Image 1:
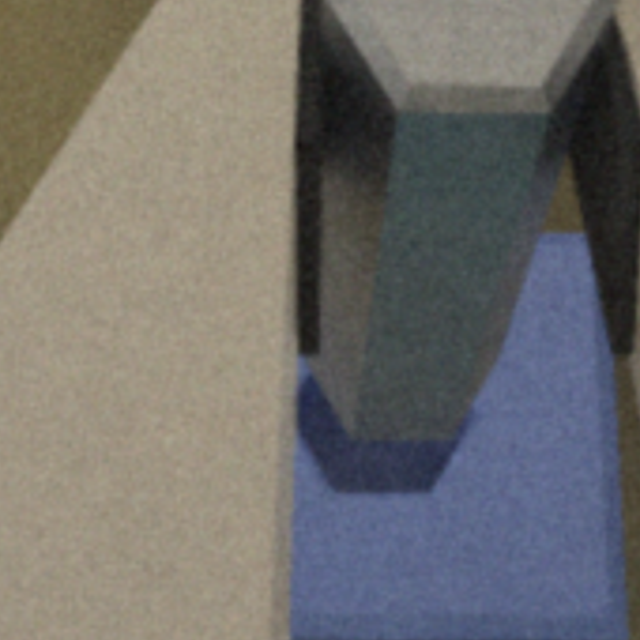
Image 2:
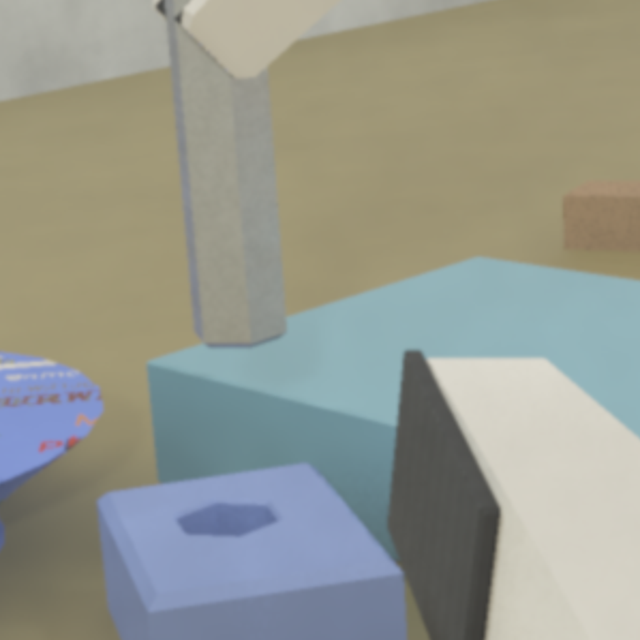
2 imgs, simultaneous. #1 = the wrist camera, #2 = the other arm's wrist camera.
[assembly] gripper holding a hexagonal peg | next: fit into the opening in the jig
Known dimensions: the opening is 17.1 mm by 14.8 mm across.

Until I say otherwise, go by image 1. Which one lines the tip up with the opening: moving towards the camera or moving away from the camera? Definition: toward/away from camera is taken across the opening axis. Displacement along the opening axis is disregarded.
Away

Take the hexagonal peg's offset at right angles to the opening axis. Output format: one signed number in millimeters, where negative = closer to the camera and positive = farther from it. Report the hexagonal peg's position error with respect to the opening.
-4

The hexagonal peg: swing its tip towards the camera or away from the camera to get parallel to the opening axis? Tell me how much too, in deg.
0 degrees

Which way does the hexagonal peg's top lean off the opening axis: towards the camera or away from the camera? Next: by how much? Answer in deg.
0 degrees

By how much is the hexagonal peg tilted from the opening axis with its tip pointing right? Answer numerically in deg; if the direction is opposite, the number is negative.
0

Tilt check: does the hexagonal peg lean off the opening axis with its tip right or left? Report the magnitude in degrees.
0 degrees
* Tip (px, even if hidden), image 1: (399,361)
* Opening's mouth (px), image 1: (382,410)
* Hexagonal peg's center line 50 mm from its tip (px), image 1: (454,82)
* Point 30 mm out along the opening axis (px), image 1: (402,299)
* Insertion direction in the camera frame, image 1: [-0.03, 0.41, 0.91]
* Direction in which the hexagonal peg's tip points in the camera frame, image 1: [-0.03, 0.41, 0.91]
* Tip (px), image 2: (240,338)
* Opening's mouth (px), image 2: (226,516)
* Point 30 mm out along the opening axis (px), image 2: (211,333)
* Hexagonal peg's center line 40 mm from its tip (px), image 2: (219,74)
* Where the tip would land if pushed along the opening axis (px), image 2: (255,513)
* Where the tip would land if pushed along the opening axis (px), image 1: (380,459)
